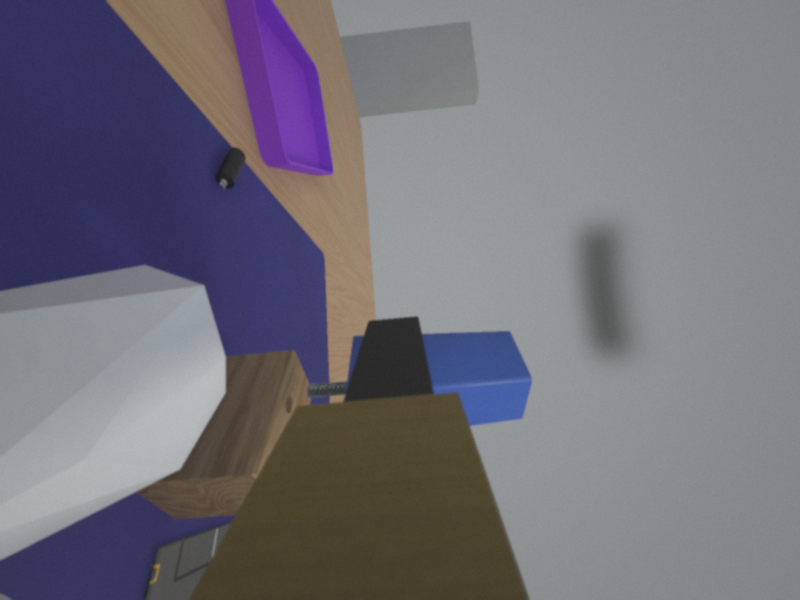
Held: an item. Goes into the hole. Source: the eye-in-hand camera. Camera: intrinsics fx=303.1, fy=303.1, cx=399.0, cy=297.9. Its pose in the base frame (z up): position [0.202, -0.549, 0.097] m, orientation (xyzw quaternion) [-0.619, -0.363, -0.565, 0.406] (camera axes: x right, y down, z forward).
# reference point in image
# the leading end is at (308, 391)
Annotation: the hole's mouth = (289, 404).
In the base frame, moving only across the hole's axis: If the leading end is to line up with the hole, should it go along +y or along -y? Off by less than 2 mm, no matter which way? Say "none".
-y

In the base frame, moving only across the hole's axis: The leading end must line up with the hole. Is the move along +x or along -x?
+x

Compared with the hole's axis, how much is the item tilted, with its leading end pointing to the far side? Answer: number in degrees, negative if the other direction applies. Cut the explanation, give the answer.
0

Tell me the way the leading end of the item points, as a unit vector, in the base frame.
[0.00, 0.00, -1.00]

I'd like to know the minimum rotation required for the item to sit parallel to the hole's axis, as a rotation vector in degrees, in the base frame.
[0, 0, 0]

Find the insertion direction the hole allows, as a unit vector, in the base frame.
[0.00, 0.00, -1.00]

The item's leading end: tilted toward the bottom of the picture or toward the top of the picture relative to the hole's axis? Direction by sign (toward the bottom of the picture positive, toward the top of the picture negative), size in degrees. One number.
0

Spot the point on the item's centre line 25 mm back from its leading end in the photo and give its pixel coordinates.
(366, 386)

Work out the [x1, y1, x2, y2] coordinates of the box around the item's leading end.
[306, 384, 311, 398]

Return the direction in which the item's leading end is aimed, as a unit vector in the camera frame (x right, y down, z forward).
[-1.00, 0.09, 0.03]

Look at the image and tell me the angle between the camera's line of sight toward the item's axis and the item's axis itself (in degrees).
71

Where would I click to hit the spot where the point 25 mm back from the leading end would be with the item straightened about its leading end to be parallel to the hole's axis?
(366, 386)

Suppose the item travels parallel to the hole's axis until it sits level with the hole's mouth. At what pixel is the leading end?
(291, 392)

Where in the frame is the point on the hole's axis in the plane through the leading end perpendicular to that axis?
(306, 403)

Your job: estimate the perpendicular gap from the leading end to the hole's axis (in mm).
5
